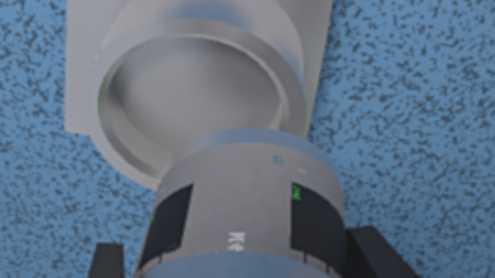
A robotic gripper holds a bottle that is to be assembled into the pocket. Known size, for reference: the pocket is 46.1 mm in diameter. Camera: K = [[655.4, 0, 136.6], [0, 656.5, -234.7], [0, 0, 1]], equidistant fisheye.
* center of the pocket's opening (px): [191, 116]
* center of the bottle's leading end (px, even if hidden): [250, 188]
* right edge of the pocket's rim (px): [280, 125]
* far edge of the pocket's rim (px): [183, 180]
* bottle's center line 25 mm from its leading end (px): [242, 267]
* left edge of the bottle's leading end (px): [169, 178]
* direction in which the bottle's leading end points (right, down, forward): [0.20, -0.15, 0.97]

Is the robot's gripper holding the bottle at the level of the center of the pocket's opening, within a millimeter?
no
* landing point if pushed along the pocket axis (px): [254, 138]

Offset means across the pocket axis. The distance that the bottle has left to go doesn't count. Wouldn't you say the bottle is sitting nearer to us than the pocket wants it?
No

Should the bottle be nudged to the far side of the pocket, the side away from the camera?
No

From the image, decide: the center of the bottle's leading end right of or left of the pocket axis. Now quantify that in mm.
right, 17.0 mm

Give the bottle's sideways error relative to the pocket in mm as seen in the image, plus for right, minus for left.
+17.0 mm

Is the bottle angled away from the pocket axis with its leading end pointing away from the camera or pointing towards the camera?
towards
